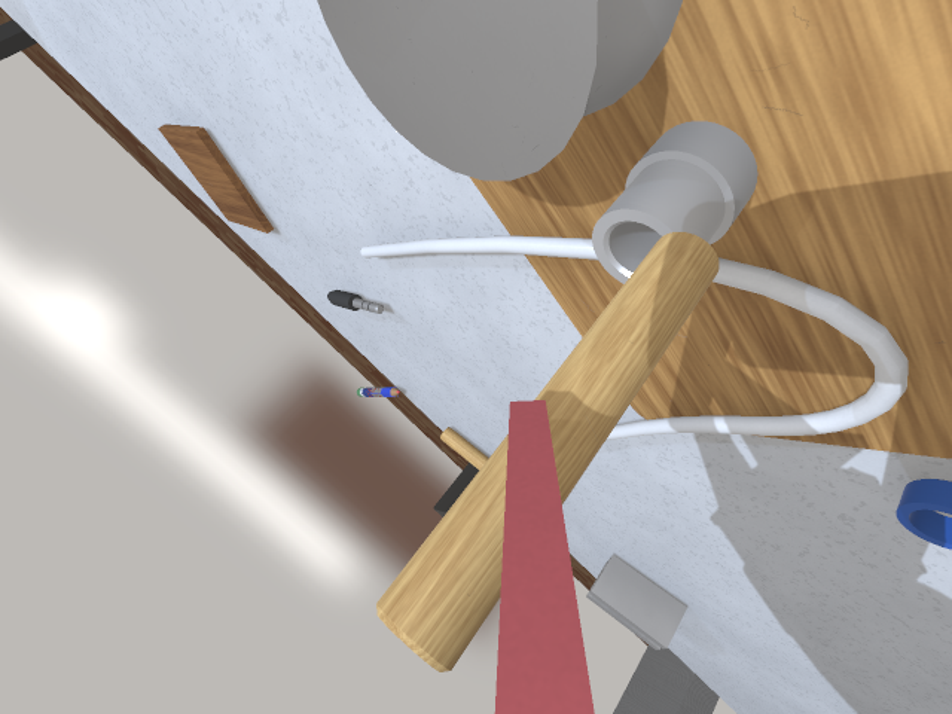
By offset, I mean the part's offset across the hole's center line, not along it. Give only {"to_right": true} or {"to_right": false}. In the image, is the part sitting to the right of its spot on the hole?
{"to_right": true}
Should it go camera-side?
No.
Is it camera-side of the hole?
Yes.
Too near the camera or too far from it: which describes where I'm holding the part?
Too near the camera.
